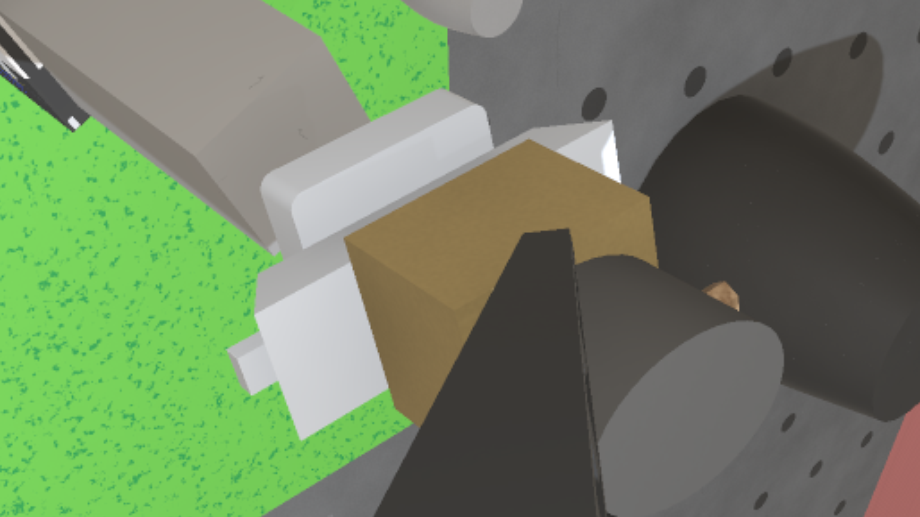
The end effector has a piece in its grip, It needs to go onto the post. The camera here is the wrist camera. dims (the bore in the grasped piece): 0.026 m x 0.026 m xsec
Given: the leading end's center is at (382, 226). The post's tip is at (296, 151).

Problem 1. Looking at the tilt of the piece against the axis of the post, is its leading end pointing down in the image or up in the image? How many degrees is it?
2° down

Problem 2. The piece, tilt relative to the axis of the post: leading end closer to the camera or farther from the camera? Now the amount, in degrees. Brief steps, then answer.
If it were straight, the piece would be seen about 49° from end-on
It's seen about 39° from end-on
Its tail end leans 49 - 39 = 10° closer to the camera, so its leading end points farther from the camera
Answer: 10° farther

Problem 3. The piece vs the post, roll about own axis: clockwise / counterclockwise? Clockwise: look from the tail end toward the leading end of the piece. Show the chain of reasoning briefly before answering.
Across its leading end, its midline runs from (288, 277) to (469, 179)
Matched to the post, that would run from (303, 303) to (458, 151)
So it's rolled about 19° clockwise
Answer: clockwise

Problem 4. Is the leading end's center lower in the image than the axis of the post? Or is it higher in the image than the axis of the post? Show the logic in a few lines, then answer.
Leading end at (382, 226), post at (296, 151)
Gap along the axis ≈ 20.7 mm
Pushed straight on, it lands at (295, 166)
Its miss has a component of 12.6 px down in the image
Scale that way ≈ 6.64 px/mm
Offset = 12.6 / 6.64 = 1.9 mm
Answer: lower

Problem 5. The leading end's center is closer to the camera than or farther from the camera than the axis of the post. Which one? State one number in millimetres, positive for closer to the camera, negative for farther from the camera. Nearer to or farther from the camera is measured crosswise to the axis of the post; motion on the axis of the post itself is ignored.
-1.6

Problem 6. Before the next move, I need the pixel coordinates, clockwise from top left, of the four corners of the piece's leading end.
(254, 178), (448, 82), (489, 267), (318, 365)

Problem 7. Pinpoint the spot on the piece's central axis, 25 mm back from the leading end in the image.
(484, 290)

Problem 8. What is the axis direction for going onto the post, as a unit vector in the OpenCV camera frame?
[-0.70, -0.51, 0.50]

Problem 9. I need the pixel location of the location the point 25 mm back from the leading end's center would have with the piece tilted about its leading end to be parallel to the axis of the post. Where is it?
(500, 309)
